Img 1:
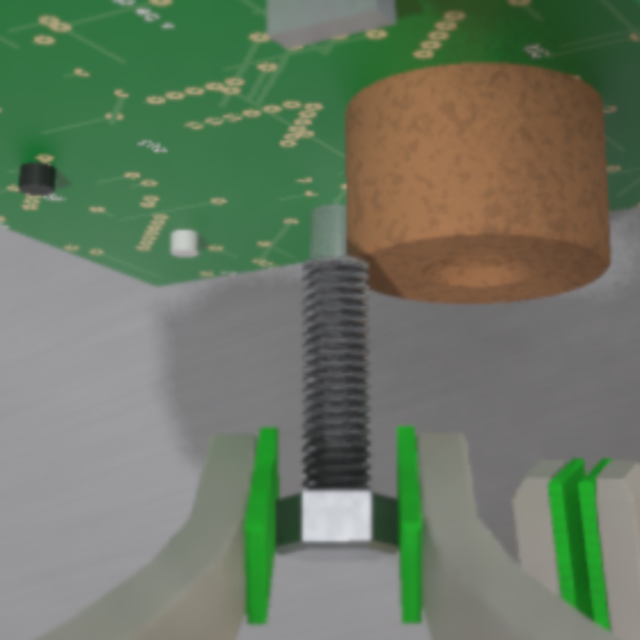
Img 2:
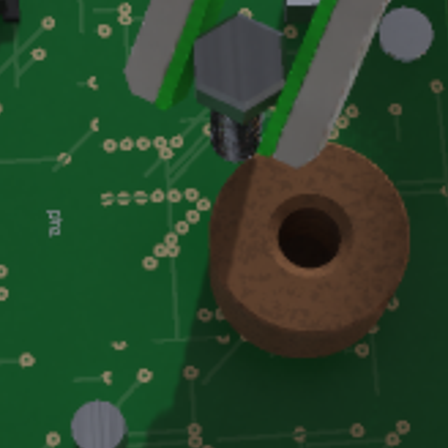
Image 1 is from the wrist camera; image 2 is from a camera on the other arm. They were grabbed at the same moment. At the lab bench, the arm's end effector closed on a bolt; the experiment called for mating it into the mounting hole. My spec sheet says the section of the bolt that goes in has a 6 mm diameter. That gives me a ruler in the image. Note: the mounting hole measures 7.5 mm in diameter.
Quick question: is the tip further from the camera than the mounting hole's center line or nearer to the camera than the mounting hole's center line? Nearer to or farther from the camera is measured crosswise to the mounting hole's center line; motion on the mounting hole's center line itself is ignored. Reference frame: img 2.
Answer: further

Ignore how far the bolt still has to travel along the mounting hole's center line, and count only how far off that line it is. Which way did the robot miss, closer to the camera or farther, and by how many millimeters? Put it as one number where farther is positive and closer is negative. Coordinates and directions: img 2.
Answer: +10 mm

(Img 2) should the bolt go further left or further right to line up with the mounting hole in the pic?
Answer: further right

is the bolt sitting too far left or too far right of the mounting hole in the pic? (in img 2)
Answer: too far left
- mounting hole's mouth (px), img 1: [478, 271]
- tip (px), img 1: [335, 264]
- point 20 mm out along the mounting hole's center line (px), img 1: [484, 495]
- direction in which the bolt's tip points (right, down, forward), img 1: [-0.01, -0.95, 0.31]
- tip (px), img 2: [235, 139]
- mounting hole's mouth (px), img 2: [310, 235]
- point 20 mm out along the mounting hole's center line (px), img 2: [323, 184]
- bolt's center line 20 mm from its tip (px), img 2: [239, 76]
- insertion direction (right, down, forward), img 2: [-0.06, 0.22, 0.97]
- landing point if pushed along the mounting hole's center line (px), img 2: [235, 142]
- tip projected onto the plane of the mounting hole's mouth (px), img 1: [335, 251]
